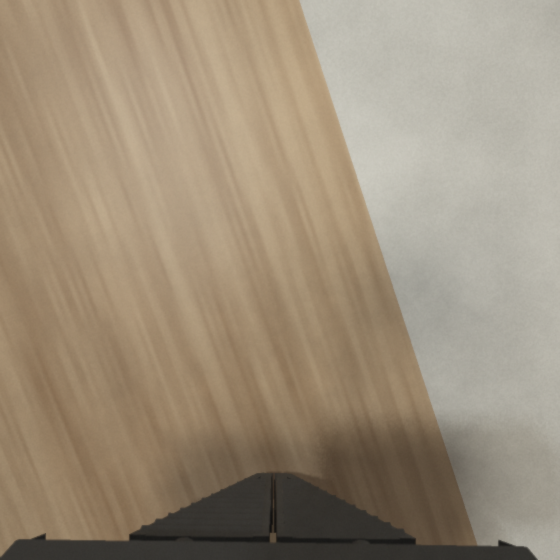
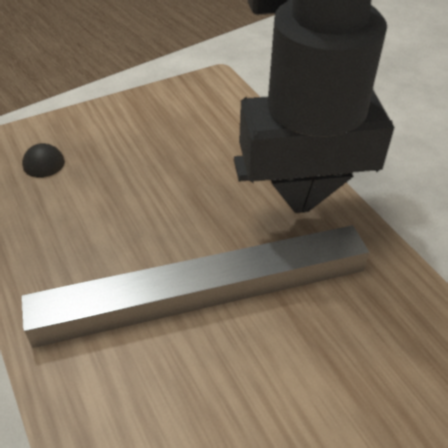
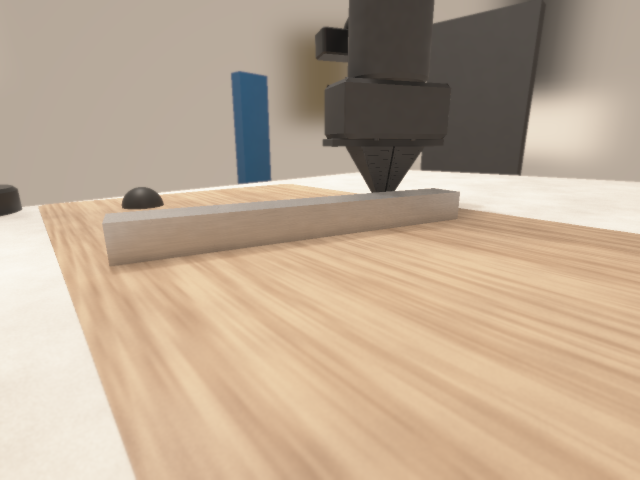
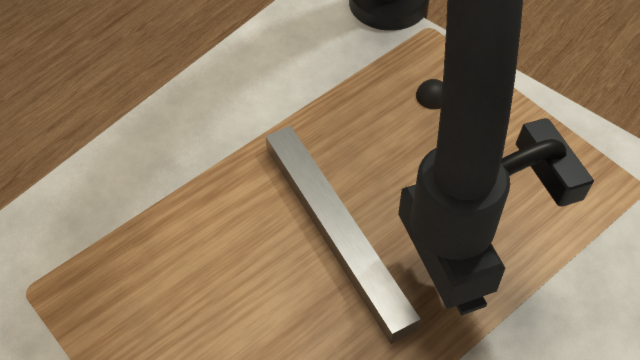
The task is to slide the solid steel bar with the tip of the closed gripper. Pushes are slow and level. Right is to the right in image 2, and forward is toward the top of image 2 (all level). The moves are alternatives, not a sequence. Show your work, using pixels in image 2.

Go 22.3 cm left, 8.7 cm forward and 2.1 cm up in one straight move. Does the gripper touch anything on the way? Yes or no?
Path of the gripper's tip: (300, 210) to (29, 116)
Height above the table: 0.9 cm to 3.0 cm
Nothing is in the way.
Answer: No

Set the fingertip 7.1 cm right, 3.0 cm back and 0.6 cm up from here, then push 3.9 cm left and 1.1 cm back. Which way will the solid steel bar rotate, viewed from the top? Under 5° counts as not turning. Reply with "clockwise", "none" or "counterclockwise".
Center of mass: (202, 282)
Path: (402, 234) to (351, 245)
The line of the push goes through the center of mass.
That leaves almost no lever to turn it.
Answer: none

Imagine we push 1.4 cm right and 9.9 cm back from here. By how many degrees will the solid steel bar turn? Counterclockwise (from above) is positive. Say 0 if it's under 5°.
Center of mass: (202, 282)
Path: (300, 210) to (336, 319)
Looking along the push, its line passes 8.3 cm left of the center of mass.
Pushing on the left turns it clockwise.
Answer: -30

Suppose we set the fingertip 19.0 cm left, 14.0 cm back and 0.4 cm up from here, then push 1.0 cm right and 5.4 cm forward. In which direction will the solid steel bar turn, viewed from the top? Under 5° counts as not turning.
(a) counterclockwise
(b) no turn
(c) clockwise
Center of mass: (202, 282)
Path: (3, 370) to (40, 296)
Looking along the push, its line passes 10.2 cm left of the center of mass.
Pushing on the left turns it clockwise.
Answer: c
